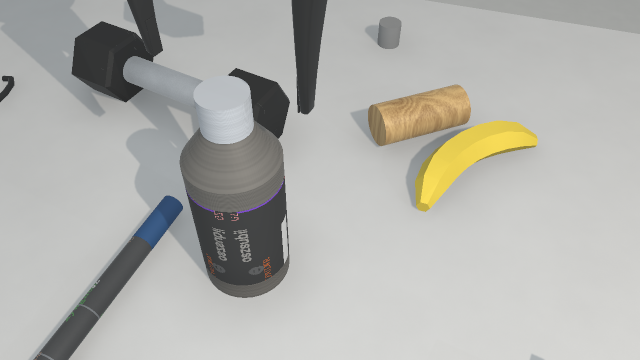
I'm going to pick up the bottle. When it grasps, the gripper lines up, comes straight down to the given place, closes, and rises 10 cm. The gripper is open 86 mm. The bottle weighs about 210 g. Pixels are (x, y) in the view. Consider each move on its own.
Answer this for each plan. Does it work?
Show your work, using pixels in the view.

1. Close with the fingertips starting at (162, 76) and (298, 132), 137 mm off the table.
Way in: clear.
The fingers overlap it by 9 mm from their tips.
Width at the pads: 27 mm
Once gripped, the pads press on it head-on.
Weight: about 210 g
Center of mass: (239, 204), 4 mm horizontally from the middle of where it's gripped
The pads can hold that.
Answer: Yes.

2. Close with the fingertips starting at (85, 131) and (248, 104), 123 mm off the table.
Way in: clear.
The fingers overlap it by 23 mm from their tips.
They only catch its edge, so the first finger pushes it aside.
Answer: No.
